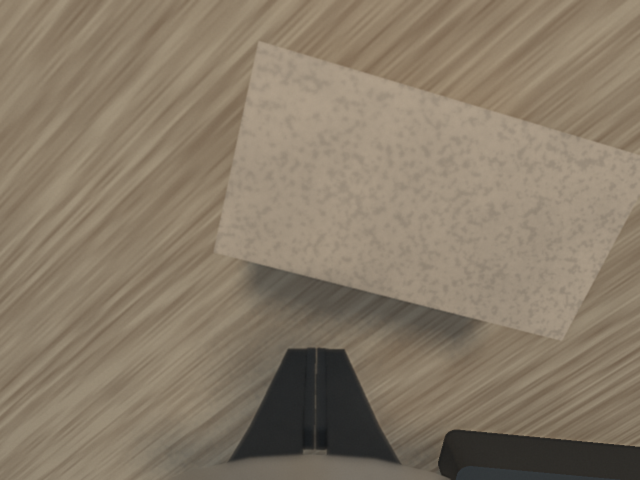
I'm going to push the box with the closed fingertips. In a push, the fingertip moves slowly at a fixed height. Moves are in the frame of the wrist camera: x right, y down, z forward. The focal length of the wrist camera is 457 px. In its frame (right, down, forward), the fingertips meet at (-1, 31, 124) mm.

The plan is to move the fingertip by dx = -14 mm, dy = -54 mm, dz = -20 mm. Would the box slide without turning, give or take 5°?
No

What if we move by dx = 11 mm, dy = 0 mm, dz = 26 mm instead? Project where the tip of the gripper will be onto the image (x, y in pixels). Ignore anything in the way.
(350, 336)

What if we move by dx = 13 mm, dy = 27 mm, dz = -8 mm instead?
(369, 473)

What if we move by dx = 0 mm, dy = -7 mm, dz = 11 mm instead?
(316, 322)

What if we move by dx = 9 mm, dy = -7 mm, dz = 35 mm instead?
(341, 311)

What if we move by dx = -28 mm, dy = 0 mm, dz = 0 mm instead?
(212, 356)

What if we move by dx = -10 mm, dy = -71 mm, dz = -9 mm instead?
(275, 82)

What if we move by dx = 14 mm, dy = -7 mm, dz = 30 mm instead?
(357, 313)
